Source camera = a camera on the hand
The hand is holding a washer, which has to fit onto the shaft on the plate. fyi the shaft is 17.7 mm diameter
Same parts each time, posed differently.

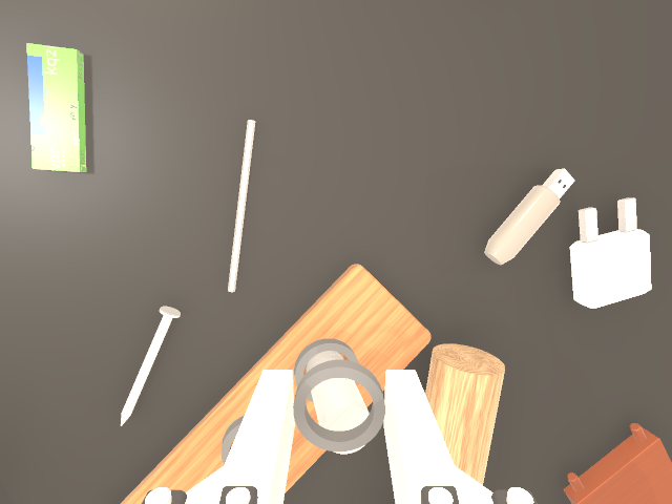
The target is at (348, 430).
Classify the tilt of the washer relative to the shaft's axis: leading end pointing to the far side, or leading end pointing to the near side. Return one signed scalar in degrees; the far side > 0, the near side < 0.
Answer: 4
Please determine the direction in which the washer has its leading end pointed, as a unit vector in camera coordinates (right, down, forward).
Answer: [0.00, -0.16, 0.99]

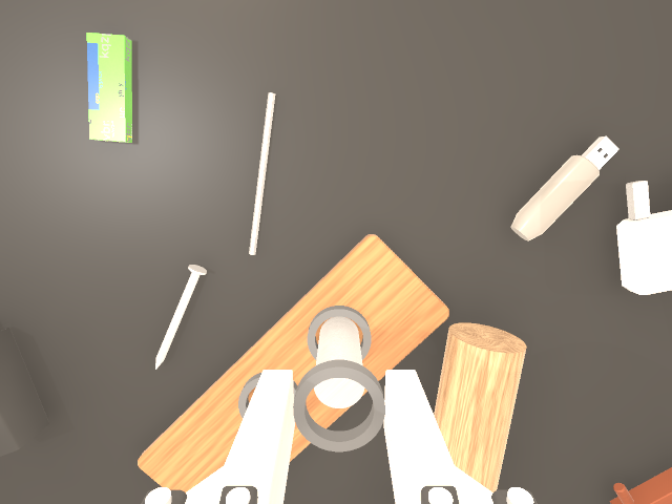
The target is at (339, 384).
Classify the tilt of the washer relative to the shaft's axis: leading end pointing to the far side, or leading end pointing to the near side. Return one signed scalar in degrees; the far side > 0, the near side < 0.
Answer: 0
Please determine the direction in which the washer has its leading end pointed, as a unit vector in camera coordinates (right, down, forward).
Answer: [0.00, -0.16, 0.99]

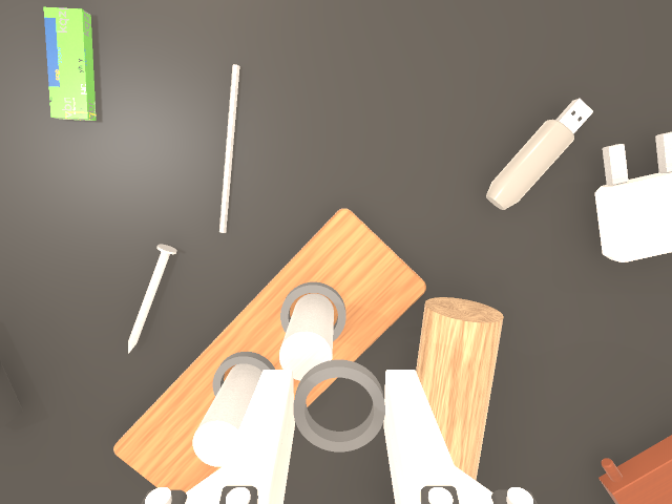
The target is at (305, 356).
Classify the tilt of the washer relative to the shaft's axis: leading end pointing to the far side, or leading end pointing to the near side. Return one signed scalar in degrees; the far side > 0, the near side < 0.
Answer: 0
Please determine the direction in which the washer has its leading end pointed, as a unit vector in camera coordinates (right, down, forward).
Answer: [0.02, -0.15, 0.99]
